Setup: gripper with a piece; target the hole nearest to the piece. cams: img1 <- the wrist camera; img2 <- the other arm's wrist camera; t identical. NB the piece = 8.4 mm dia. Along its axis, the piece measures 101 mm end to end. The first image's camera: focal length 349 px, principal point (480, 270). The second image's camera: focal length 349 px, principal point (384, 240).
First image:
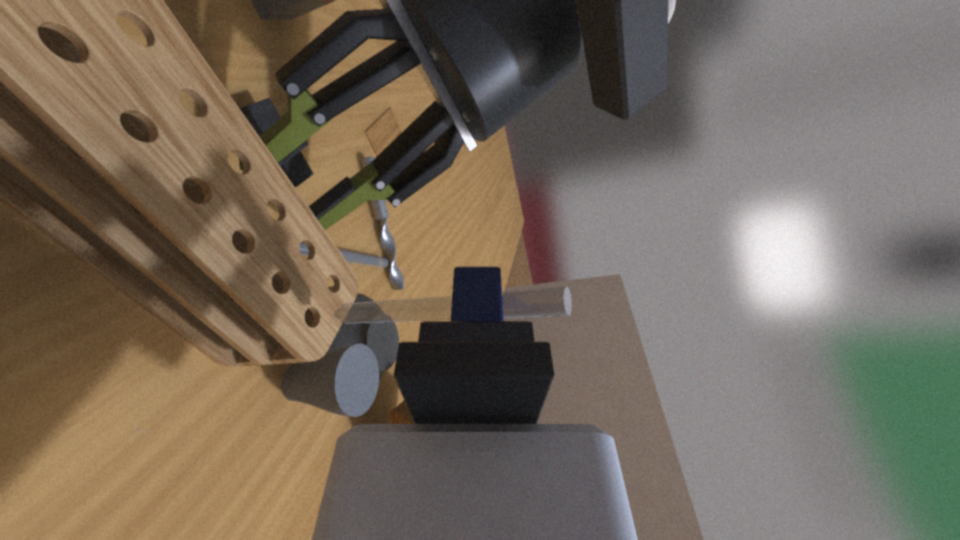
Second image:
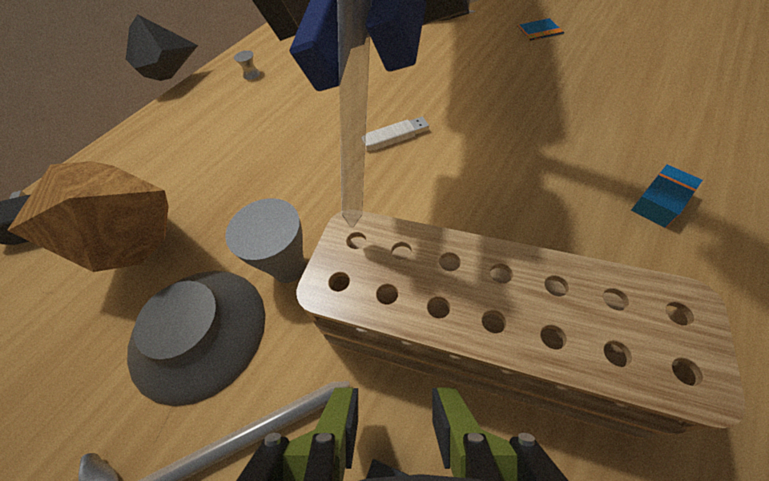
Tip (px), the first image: (335, 314)
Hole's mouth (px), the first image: (312, 317)
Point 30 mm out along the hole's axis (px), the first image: (371, 310)
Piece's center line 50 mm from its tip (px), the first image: (427, 308)
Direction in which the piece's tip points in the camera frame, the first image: [-0.87, 0.10, 0.48]
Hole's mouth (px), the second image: (356, 240)
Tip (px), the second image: (351, 225)
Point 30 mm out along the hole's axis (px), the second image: (344, 197)
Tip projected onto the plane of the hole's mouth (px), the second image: (356, 240)
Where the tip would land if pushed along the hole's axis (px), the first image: (313, 316)
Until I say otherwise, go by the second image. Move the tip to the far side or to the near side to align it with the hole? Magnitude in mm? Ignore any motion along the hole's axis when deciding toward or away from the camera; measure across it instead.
Far side, 0.2 mm
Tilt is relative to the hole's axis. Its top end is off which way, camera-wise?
Away from the camera.
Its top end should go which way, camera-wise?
Toward the camera.
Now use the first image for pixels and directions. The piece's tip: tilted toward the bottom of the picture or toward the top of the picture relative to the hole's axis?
Up
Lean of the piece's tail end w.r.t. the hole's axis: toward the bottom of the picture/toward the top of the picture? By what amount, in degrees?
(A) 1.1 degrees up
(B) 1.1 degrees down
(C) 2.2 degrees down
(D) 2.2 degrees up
C
